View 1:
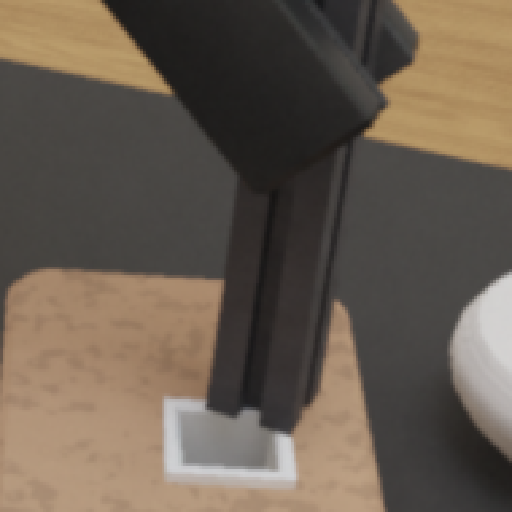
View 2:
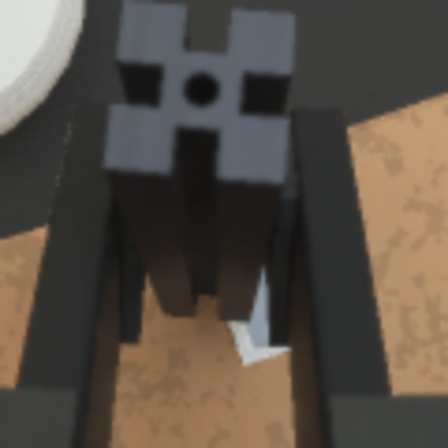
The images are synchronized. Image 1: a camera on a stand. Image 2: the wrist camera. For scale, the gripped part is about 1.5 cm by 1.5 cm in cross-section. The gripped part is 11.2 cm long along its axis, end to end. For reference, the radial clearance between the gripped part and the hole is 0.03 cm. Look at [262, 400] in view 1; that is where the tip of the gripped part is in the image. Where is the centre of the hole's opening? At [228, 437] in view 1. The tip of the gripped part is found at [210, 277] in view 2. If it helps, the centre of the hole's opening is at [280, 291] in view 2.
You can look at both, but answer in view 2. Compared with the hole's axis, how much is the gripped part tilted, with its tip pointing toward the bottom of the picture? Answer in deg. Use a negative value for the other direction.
0.9
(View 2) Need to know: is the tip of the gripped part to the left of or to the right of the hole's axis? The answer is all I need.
Left
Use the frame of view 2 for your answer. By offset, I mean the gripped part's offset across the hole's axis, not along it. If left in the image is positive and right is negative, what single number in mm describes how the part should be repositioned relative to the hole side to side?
-12.1 mm
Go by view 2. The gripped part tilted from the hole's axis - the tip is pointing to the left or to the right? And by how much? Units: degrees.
Right, 0.7°
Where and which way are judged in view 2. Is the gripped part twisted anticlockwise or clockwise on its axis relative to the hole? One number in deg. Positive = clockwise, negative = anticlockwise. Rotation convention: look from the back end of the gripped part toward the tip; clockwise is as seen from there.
23.9
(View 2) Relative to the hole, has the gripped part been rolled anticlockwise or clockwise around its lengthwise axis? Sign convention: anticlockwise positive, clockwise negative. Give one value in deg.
-23.9
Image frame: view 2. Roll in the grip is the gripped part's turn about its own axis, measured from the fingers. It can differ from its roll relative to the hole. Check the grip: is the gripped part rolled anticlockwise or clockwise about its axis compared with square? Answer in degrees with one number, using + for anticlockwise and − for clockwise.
-4.0
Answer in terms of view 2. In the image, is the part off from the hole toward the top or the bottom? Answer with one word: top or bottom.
top
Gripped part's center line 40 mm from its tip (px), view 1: [295, 190]
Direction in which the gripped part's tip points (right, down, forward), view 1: [-0.12, 0.89, 0.43]
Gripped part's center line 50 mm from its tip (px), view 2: [208, 224]
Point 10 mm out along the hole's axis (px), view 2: [284, 284]
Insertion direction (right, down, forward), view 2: [-0.03, 0.41, 0.91]
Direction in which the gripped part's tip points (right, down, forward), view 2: [-0.02, 0.42, 0.91]
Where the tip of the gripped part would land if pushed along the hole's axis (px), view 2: [210, 277]
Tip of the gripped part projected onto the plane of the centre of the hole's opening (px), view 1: [262, 402]
